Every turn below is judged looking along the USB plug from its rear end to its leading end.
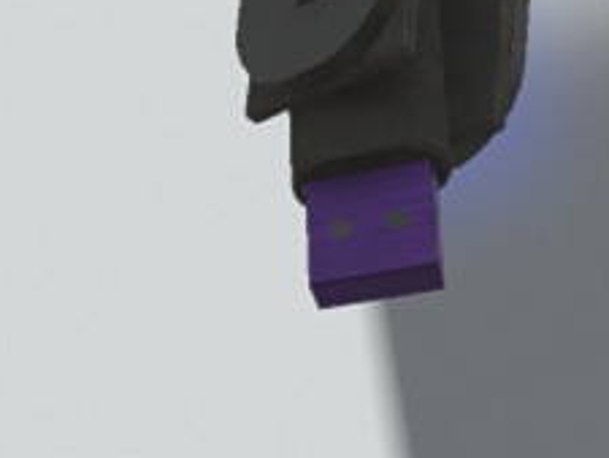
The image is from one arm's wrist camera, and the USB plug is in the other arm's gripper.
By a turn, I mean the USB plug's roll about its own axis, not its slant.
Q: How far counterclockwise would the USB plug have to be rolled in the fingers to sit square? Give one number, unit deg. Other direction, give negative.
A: -26
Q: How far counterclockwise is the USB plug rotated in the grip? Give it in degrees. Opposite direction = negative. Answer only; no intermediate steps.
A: 26
